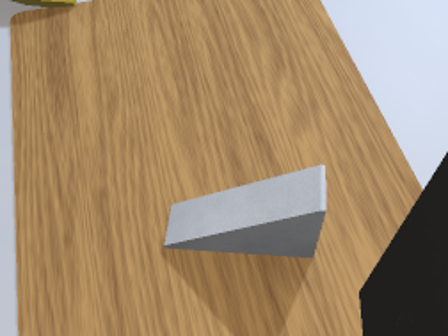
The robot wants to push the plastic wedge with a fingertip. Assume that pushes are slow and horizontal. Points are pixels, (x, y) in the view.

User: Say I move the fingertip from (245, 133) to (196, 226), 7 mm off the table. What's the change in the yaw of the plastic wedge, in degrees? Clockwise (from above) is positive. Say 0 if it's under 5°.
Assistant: -32
